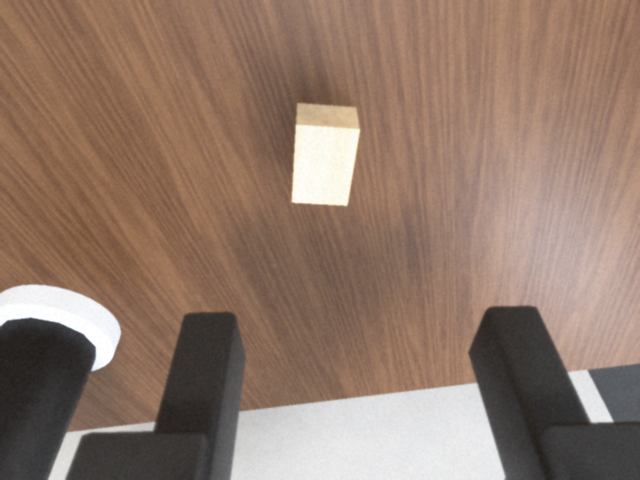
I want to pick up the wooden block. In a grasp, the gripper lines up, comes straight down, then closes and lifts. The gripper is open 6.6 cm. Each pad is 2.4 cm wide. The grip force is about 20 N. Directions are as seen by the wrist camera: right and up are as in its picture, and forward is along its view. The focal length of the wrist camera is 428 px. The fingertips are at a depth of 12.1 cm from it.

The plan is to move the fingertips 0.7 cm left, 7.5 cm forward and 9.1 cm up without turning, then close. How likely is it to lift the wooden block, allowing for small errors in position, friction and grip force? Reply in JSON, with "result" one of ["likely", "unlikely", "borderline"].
{"result": "borderline"}

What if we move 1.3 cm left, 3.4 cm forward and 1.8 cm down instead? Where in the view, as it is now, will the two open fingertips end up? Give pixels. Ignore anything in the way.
[221, 363] and [404, 359]

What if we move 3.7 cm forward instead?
[260, 312] and [438, 309]

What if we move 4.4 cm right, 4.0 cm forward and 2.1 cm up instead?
[379, 255] and [554, 252]

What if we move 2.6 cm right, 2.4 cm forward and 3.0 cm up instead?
[331, 229] and [525, 225]

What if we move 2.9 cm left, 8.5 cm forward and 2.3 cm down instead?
[214, 342] and [351, 340]

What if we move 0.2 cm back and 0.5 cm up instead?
[240, 318] and [477, 313]

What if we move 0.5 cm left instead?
[222, 335] and [455, 330]
